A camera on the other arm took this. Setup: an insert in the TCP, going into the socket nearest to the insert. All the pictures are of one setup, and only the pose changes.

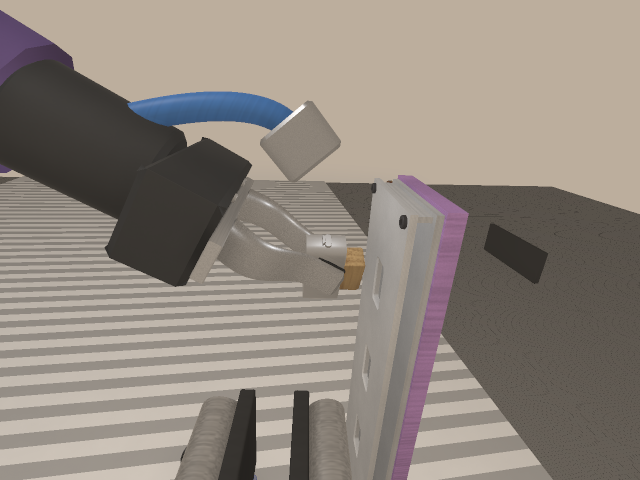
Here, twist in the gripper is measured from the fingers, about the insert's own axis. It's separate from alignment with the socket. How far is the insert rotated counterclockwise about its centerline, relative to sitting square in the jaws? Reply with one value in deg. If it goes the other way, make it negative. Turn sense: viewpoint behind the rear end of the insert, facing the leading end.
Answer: -27
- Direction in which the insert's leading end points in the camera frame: [1.00, 0.02, 0.09]

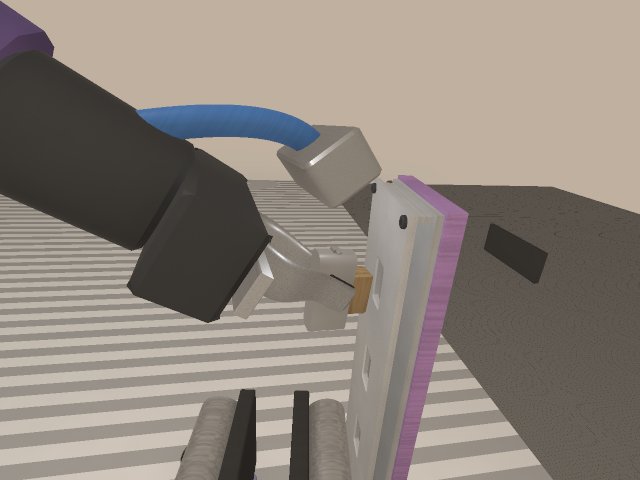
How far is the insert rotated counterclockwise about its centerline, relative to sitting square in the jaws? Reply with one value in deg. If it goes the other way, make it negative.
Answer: 0
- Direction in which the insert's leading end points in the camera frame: [0.95, 0.02, 0.32]

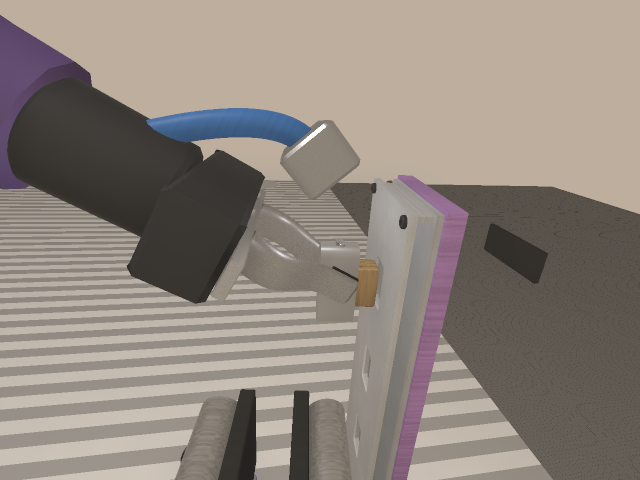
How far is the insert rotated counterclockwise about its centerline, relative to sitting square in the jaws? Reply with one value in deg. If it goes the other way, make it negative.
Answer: 0
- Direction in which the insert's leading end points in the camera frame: [1.00, 0.02, 0.09]

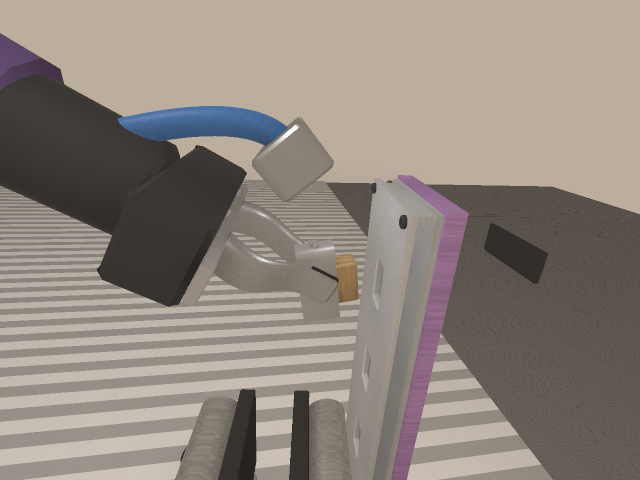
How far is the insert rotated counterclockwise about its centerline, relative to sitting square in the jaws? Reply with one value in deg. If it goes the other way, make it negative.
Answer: 0
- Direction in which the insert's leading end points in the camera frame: [0.98, -0.14, 0.11]

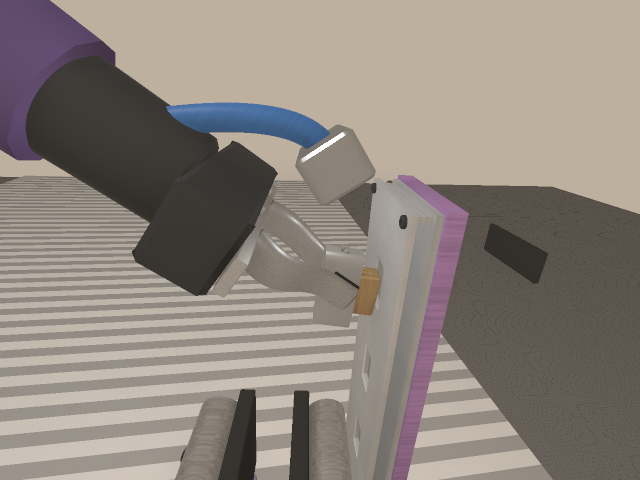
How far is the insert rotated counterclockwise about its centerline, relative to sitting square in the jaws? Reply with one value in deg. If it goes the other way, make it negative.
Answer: 0
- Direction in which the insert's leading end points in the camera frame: [0.99, 0.14, 0.08]

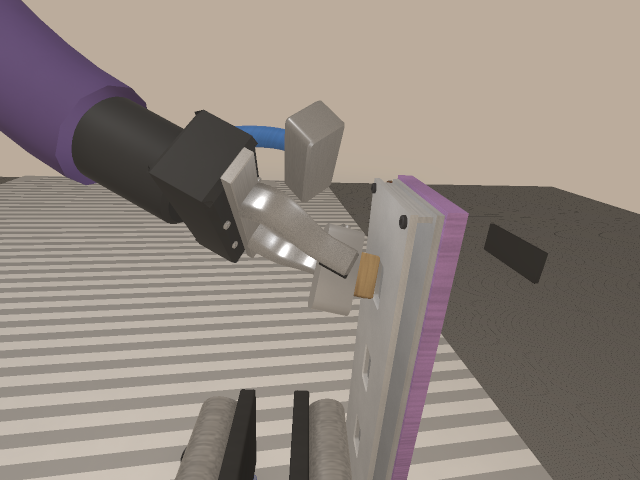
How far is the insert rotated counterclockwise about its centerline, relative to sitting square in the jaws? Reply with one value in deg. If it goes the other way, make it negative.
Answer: -10
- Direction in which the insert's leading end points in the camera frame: [0.95, 0.24, 0.20]

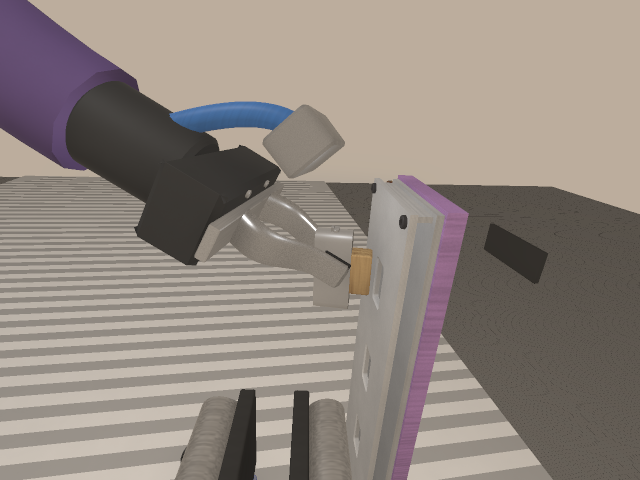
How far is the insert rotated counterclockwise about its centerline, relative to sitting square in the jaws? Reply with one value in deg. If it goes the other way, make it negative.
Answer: 0
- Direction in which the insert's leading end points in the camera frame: [0.99, 0.08, -0.13]

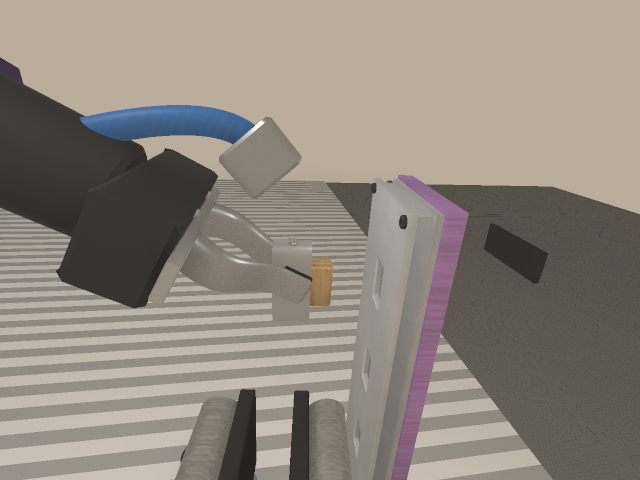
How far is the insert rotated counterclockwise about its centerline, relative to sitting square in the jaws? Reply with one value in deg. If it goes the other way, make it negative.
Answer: 0
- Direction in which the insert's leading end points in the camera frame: [1.00, 0.02, 0.09]
